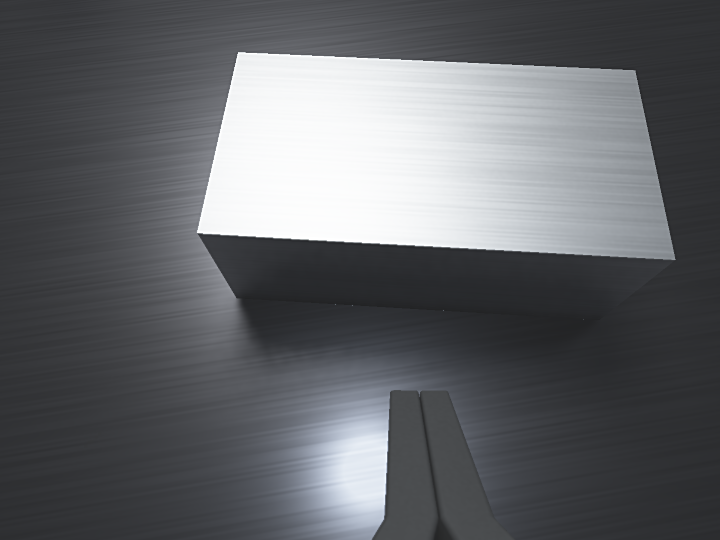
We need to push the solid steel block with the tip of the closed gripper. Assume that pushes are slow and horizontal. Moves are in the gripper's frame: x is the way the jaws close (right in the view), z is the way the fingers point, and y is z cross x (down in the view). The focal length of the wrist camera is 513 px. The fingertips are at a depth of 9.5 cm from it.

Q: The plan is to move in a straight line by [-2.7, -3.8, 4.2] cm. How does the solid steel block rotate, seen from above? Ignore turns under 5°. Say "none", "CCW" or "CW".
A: CW

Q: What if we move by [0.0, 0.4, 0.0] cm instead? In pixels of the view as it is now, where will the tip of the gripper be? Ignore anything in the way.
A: [415, 452]
